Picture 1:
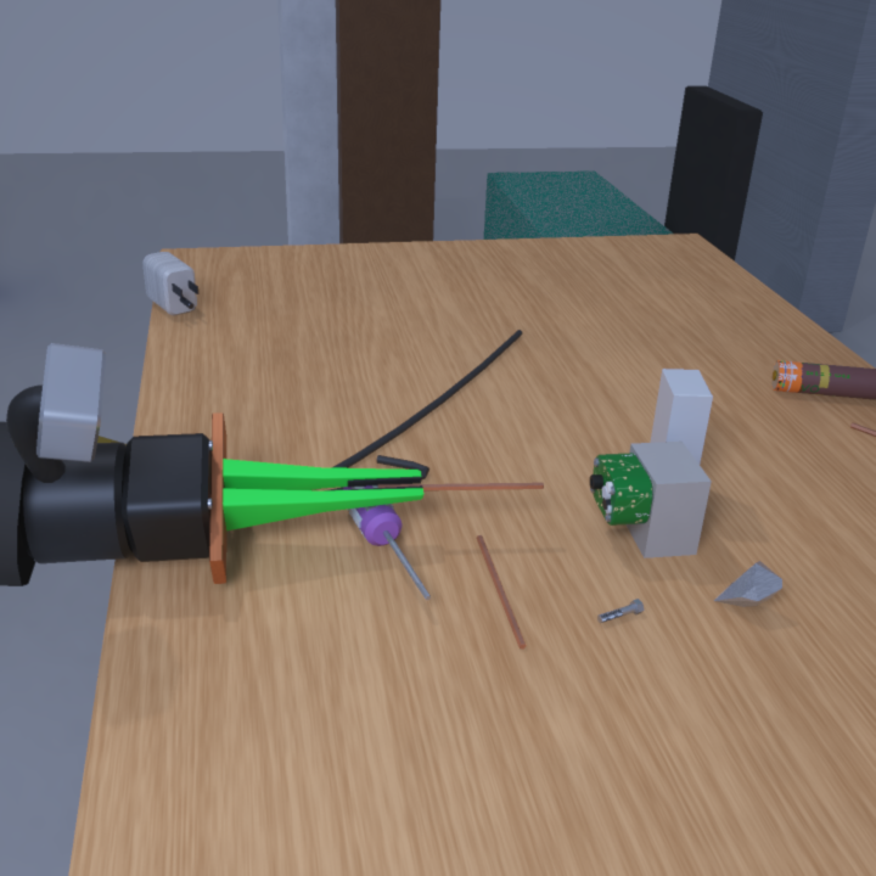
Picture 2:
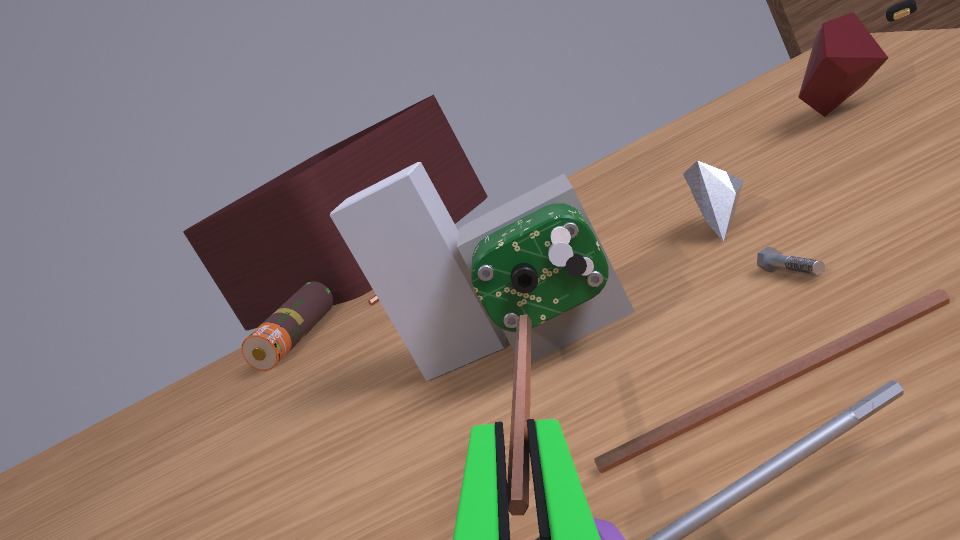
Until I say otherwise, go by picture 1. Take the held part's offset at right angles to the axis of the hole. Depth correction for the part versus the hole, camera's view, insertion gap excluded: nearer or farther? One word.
nearer

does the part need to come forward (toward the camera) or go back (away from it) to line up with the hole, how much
forward, 3.6 mm

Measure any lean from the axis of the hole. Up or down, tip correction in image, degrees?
Up 2°

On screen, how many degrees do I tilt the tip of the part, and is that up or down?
2°, up

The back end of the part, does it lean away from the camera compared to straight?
Yes

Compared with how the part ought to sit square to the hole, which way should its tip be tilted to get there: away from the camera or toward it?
Away from the camera
